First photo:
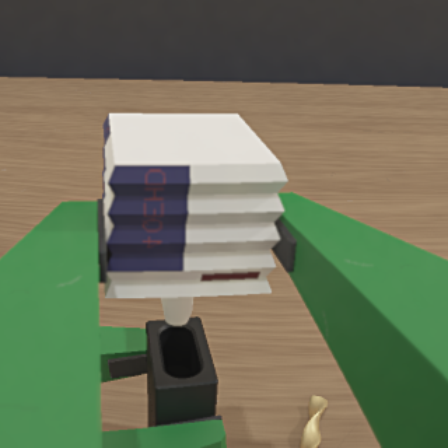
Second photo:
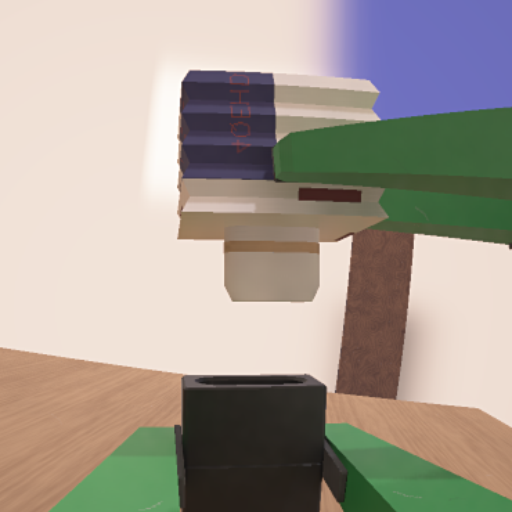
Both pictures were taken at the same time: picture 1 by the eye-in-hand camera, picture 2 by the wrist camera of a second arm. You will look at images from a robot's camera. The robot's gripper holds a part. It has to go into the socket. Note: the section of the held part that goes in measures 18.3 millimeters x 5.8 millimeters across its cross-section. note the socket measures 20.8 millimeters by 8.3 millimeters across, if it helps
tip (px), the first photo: (173, 305)
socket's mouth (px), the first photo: (179, 349)
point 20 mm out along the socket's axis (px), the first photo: (179, 278)
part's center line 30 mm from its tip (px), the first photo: (182, 179)
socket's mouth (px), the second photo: (251, 380)
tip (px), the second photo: (272, 301)
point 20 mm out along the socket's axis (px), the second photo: (252, 275)
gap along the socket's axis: 15.2 mm
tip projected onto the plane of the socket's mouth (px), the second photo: (271, 381)
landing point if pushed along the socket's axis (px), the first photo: (173, 358)
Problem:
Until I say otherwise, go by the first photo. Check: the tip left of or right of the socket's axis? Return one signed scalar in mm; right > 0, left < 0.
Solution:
-1.4
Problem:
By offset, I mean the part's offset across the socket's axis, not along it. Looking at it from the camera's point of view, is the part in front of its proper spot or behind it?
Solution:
front
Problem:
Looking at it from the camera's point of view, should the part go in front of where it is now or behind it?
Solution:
behind
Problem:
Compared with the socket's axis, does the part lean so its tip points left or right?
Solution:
left
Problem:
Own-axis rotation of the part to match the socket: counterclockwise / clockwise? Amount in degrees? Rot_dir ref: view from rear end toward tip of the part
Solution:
0°
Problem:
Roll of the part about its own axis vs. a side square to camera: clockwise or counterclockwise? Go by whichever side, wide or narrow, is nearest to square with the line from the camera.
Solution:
counterclockwise
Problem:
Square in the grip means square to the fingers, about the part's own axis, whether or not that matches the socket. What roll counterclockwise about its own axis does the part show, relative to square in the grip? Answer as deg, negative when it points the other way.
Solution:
0
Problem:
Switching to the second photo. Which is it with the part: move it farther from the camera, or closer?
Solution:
Move it farther from the camera, 1.3 mm.
